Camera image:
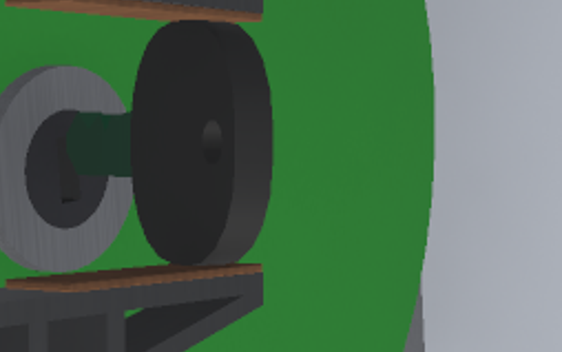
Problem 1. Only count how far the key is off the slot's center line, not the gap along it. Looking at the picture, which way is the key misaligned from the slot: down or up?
Up
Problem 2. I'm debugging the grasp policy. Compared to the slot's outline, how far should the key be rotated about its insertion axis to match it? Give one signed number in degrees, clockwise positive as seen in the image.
-8°
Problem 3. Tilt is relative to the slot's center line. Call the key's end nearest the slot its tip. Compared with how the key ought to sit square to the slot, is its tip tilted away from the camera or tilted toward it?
Away from the camera
